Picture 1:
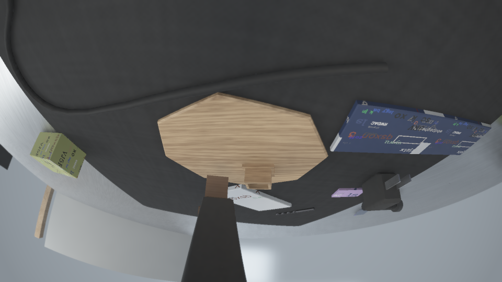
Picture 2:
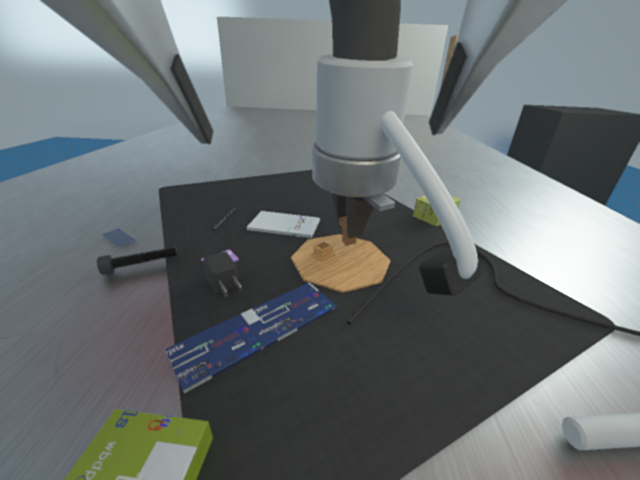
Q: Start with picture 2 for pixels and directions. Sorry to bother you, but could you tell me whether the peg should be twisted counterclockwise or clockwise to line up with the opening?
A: Counterclockwise

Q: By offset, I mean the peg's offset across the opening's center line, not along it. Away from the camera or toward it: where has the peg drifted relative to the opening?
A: Away from it

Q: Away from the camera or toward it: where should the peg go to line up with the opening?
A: Toward it

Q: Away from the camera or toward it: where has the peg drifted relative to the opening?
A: Away from it

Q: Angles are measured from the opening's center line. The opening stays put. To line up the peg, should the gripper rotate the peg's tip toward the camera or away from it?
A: Rotate the tip 6° toward the camera.

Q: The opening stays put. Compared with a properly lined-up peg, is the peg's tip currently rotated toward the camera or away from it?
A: The tip is rotated 6° away from the camera.

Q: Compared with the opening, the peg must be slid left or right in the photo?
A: Left
